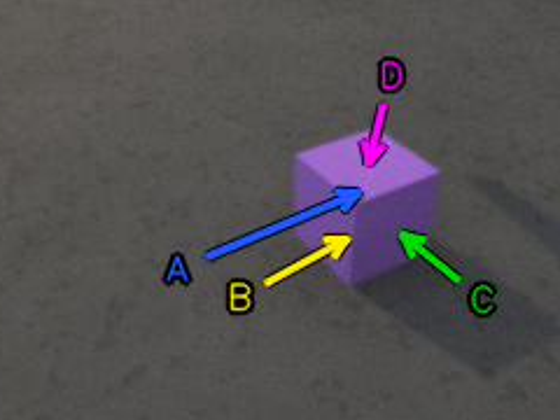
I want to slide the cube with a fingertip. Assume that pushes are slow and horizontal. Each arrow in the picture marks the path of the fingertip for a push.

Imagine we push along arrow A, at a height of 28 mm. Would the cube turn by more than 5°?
Yes.

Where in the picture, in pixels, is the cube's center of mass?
[362, 204]

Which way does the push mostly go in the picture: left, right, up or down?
right

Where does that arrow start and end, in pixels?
From [208, 256] to [357, 193]
